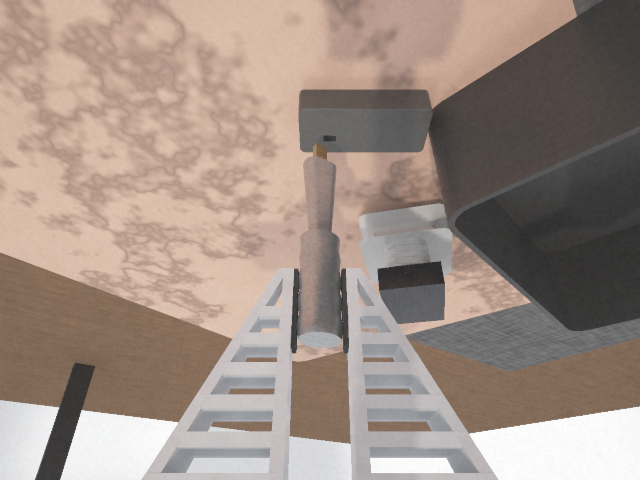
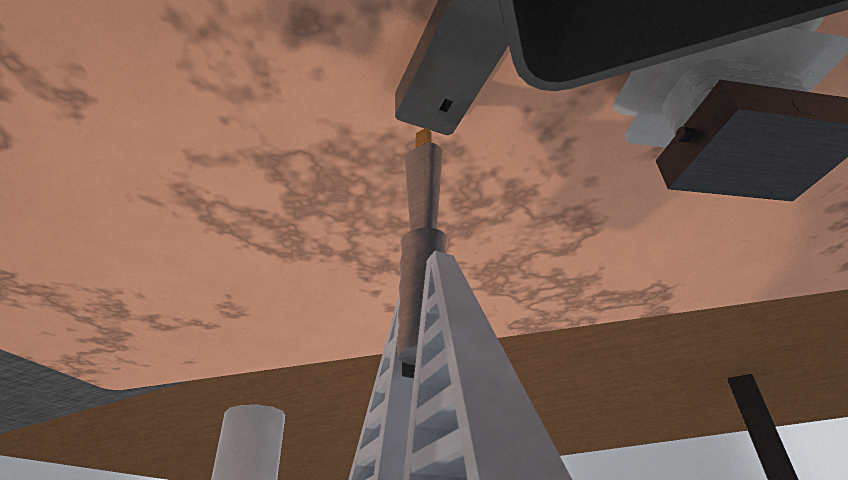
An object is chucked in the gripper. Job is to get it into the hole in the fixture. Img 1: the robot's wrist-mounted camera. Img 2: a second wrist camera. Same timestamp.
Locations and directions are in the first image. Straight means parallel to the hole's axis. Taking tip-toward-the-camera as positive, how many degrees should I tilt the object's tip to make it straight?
2 degrees

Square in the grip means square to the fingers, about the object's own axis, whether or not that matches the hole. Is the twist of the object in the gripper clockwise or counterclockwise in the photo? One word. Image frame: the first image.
clockwise

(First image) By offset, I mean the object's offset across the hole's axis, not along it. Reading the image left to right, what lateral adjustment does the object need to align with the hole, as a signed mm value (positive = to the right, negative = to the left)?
+4 mm

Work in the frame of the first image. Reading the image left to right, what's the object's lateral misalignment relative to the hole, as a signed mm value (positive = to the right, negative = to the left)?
-4 mm

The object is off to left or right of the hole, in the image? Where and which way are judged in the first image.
Left

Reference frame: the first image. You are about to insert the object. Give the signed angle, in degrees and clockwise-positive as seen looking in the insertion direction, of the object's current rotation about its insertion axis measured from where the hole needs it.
+31°

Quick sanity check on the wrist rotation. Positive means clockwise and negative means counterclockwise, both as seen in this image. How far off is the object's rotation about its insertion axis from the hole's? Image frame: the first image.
31°

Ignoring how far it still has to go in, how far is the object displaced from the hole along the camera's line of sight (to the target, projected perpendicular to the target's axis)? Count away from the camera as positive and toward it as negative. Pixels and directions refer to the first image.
-8 mm
